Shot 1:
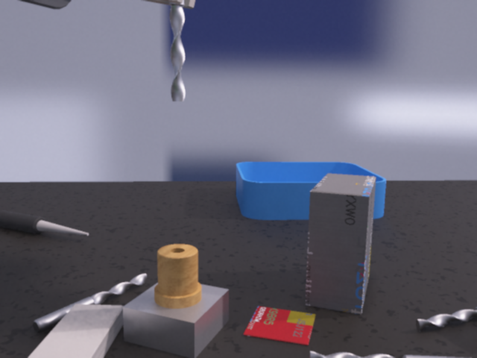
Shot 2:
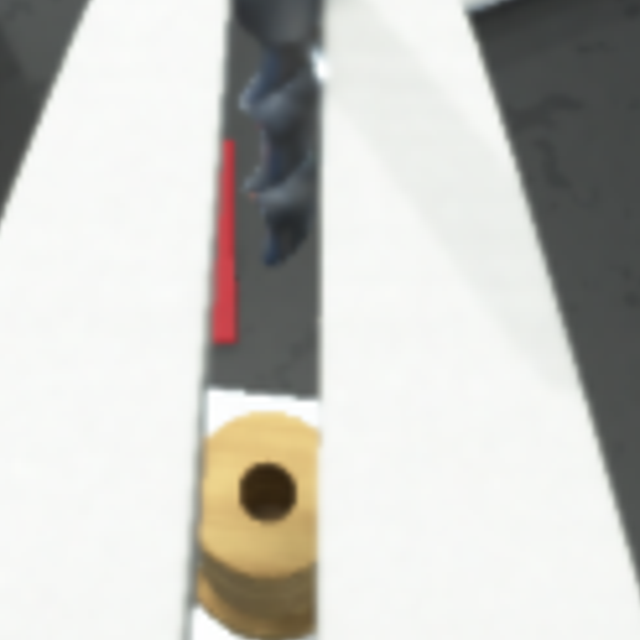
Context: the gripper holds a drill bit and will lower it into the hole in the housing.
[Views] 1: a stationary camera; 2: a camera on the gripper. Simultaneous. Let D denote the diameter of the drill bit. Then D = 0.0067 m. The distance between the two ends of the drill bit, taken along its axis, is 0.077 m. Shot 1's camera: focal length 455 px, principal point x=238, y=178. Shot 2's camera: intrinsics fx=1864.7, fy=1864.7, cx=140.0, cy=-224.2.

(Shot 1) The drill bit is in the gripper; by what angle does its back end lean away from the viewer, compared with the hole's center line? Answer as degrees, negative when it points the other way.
0

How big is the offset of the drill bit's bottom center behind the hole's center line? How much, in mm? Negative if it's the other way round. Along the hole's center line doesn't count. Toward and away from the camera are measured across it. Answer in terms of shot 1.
-3
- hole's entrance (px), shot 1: x=177, y=250
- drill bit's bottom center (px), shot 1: x=178, y=101
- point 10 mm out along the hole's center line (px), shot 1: x=177, y=231
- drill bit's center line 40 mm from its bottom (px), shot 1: x=176, y=11
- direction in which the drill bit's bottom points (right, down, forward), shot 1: [-0.01, 0.98, 0.19]
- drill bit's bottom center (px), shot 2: x=282, y=234
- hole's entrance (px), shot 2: x=267, y=492
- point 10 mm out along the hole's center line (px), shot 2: x=266, y=468
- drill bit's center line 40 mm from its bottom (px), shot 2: x=279, y=22
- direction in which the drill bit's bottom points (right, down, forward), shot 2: [0.07, 0.59, 0.80]
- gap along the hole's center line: 75 mm
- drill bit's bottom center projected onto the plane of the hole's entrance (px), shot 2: x=286, y=473
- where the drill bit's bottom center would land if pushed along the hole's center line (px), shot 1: x=179, y=252

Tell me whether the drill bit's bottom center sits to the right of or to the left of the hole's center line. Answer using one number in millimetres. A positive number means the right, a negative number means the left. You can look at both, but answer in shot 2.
2

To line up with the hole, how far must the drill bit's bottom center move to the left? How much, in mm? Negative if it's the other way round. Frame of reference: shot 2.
2
